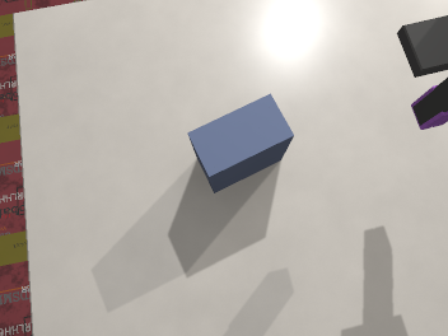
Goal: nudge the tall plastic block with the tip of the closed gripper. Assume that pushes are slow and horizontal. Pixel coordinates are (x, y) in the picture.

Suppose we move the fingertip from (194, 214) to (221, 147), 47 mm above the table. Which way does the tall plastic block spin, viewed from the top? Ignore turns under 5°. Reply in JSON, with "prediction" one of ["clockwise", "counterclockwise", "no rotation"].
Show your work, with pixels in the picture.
In the picture, it goes mostly up.
The center of mass is at (239, 148). Projected to the push's height, it's at (240, 144).
The push's line passes left of the center of mass.
Pushing up, left of the center of mass, turns it clockwise.
Answer: {"prediction": "clockwise"}
